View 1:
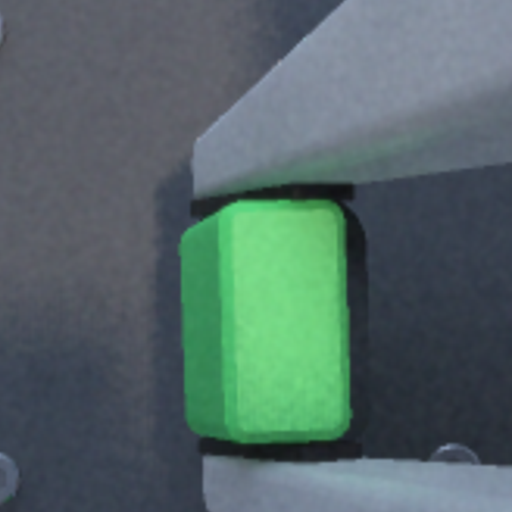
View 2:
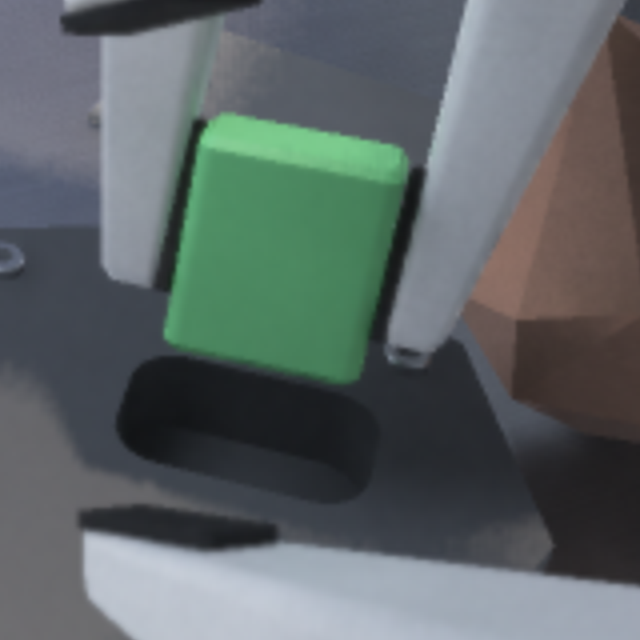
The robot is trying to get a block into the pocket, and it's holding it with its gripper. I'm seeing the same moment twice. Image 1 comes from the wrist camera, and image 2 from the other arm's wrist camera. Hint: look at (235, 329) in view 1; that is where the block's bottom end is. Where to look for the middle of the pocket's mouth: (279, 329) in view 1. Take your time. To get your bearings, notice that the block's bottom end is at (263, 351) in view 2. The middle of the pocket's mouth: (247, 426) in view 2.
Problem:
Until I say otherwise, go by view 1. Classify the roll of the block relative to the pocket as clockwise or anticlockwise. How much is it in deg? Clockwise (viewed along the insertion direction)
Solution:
0°
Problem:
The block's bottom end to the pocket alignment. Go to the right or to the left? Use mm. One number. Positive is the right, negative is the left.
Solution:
3
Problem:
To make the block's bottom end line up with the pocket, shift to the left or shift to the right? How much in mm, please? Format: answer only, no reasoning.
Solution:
3 mm right
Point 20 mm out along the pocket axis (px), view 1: (260, 329)
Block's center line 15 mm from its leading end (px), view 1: (270, 323)
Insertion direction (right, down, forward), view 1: [0.20, -0.06, 0.98]
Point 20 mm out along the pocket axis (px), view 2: (282, 274)
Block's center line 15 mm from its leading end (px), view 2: (293, 207)
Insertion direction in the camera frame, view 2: [-0.06, 0.75, 0.66]
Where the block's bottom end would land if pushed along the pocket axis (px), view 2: (242, 445)
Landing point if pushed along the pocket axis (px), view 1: (249, 329)
